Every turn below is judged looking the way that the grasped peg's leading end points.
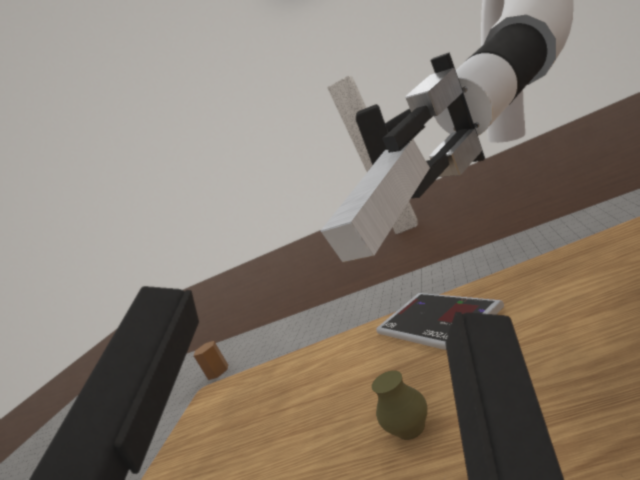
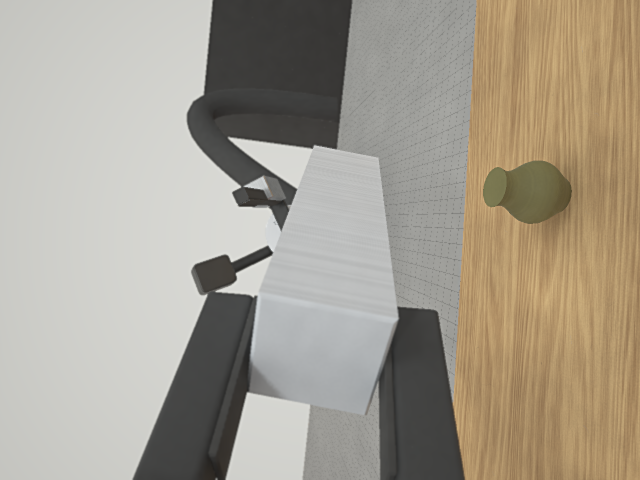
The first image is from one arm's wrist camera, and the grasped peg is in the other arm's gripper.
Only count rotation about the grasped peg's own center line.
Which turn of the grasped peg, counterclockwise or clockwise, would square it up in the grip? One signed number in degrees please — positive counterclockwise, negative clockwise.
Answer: 8
